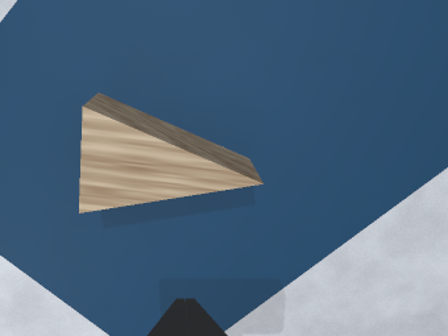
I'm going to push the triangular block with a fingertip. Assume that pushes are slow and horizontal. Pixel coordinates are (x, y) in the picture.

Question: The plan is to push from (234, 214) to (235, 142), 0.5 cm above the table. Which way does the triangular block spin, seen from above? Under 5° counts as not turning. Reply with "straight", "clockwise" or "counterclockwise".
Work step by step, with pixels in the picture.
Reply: In the picture, it goes mostly up.
The center of mass is at (145, 157). Projected to the push's height, it's at (147, 149).
The push's line passes right of the center of mass.
Pushing up, right of the center of mass, turns it counterclockwise.
Answer: counterclockwise
